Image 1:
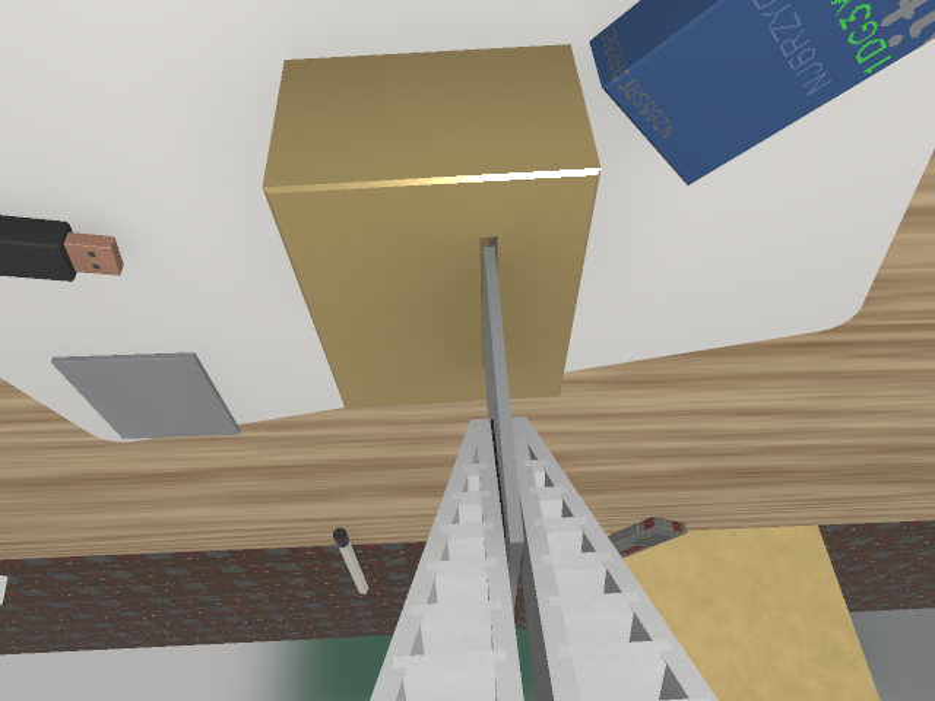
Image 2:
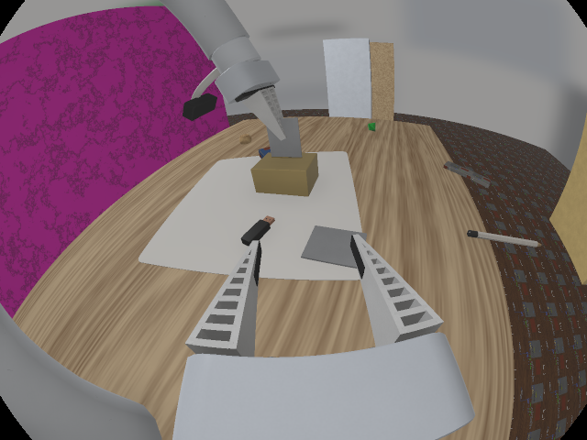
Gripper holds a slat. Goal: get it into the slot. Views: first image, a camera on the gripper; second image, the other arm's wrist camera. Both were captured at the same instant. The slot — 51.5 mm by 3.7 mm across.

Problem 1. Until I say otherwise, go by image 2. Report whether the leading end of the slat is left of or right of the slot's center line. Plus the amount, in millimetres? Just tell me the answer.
0 mm

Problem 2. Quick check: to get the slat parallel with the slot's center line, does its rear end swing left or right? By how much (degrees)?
0°

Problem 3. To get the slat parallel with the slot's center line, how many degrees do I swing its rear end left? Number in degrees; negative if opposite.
0
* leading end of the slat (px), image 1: (489, 317)
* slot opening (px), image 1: (488, 312)
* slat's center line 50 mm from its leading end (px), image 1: (506, 522)
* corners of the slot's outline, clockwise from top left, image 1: (479, 237), (497, 236), (495, 368), (481, 369)
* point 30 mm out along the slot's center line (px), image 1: (498, 424)
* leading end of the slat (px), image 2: (286, 156)
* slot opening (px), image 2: (286, 157)
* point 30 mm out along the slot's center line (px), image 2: (283, 139)
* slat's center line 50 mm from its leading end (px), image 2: (282, 125)
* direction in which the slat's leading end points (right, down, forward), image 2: [0.11, 0.78, 0.62]
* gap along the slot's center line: 1 mm
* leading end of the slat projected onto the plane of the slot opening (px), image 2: (286, 157)
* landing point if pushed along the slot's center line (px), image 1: (488, 313)
